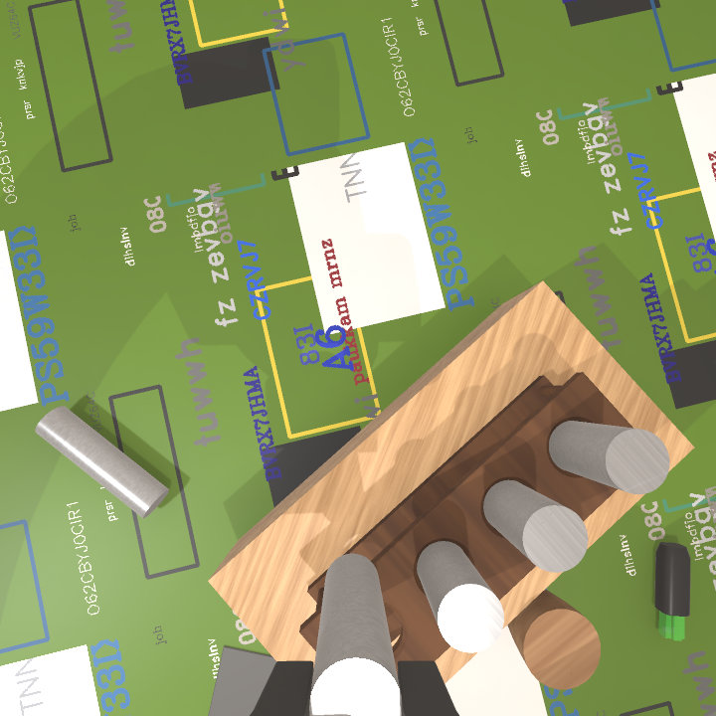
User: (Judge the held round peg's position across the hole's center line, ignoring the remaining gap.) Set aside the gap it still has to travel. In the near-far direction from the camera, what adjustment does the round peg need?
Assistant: Move it farther from the camera.

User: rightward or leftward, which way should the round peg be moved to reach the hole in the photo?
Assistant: rightward

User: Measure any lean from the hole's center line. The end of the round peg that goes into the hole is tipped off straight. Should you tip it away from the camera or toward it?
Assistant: toward

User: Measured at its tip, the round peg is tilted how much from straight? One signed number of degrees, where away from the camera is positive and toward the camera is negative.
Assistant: +2°
